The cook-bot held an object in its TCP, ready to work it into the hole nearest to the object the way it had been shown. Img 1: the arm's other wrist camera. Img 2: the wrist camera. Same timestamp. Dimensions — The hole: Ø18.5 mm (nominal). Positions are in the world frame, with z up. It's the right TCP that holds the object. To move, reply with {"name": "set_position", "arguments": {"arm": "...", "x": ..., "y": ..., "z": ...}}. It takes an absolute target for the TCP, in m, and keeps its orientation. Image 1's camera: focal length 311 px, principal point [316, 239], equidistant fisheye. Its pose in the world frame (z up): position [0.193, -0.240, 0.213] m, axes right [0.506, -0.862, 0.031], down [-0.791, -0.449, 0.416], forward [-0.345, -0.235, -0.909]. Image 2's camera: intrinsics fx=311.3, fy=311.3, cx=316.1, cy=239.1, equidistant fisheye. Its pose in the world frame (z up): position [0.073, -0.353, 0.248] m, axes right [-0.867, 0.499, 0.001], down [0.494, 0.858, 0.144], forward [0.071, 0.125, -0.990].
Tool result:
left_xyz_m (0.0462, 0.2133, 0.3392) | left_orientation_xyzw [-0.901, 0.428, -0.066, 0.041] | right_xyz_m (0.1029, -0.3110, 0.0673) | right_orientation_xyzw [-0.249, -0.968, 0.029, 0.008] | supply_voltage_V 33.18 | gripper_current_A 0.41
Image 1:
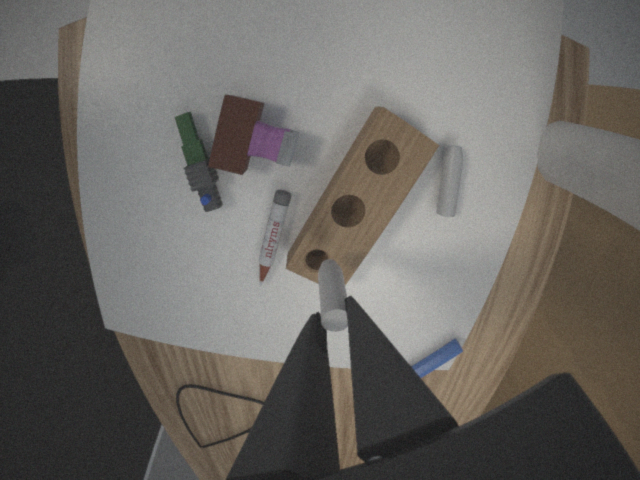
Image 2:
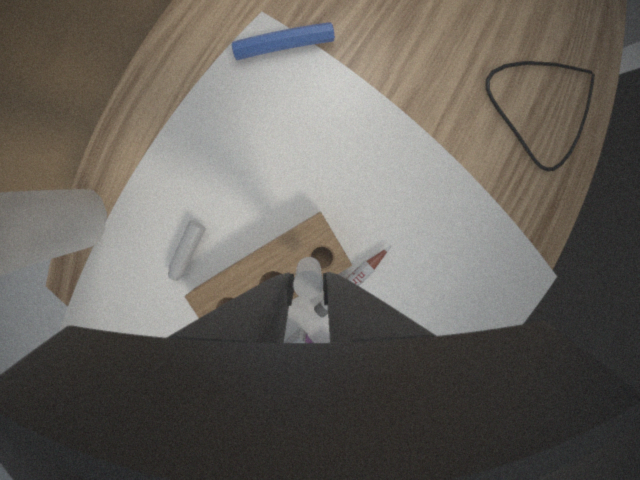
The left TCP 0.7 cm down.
{"name": "set_position", "arguments": {"arm": "left", "x": 0.0462, "y": 0.2133, "z": 0.3322}}
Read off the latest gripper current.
0.41 A
